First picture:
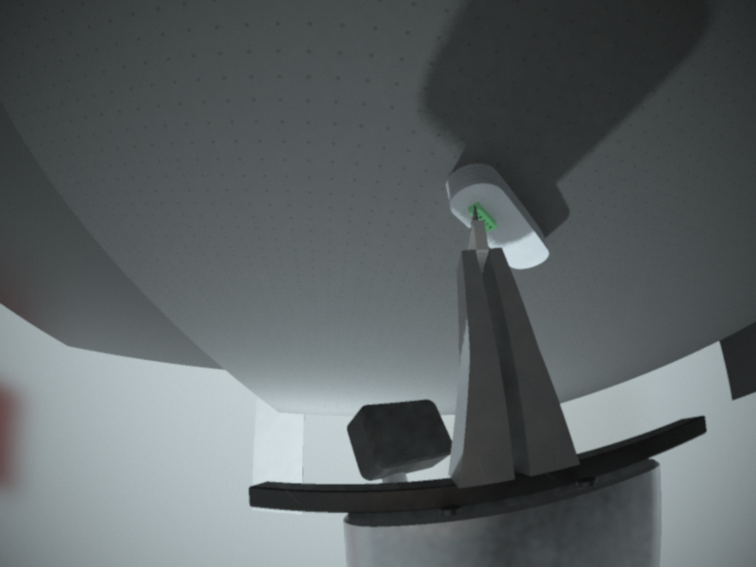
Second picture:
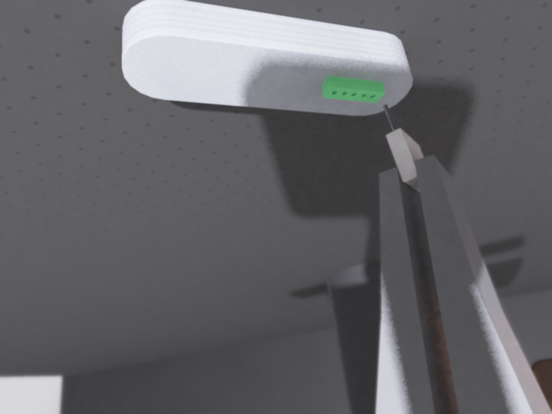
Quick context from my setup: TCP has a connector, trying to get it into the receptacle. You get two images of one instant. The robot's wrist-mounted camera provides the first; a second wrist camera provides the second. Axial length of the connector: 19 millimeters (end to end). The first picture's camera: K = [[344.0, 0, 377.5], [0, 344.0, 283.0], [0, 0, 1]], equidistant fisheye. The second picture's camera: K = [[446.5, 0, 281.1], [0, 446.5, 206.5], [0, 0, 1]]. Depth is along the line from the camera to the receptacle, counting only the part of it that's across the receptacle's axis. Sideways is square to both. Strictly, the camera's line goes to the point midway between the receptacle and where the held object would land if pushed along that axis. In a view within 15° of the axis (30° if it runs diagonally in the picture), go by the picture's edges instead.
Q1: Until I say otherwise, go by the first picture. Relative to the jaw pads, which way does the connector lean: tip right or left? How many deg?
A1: right, 6.4°

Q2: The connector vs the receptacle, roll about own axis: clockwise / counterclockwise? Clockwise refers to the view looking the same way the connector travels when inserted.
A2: clockwise

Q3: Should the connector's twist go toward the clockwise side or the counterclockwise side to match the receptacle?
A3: counterclockwise

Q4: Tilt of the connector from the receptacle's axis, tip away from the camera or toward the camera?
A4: away

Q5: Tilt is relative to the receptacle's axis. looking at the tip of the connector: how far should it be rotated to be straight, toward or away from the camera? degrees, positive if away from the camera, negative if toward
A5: -6.5°

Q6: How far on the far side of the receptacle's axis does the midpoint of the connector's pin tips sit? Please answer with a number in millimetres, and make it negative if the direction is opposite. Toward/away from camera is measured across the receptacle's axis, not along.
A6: -8.8

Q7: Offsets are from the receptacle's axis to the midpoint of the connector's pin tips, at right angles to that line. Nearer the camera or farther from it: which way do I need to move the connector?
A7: Farther from it.

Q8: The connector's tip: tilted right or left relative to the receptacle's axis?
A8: right

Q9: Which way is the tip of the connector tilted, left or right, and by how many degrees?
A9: Right, 2.3 degrees

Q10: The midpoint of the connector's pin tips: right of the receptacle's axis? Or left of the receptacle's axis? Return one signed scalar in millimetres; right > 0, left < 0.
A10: -3.4

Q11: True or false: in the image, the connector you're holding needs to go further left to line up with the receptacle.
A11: False
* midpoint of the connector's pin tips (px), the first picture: x=473, y=217
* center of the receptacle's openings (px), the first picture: x=483, y=220
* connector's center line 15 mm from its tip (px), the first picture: x=478, y=253
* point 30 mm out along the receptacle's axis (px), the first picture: x=499, y=297
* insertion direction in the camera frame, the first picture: [-0.01, -0.89, 0.46]
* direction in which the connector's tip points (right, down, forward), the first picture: [0.07, -0.84, 0.54]
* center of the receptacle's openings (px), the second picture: x=354, y=95
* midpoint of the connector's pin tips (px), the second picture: x=392, y=113
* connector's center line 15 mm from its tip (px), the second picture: x=413, y=168
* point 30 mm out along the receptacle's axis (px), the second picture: x=381, y=211
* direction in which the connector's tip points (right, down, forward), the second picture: [-0.24, -0.91, 0.34]
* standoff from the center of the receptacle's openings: 4.2 mm
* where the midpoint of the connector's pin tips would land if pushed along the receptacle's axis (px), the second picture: x=388, y=98
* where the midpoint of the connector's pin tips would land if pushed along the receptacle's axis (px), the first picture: x=471, y=207

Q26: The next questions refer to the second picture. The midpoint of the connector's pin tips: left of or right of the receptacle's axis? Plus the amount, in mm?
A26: right, 7.5 mm

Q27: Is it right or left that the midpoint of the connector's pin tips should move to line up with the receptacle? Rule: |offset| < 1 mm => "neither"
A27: left
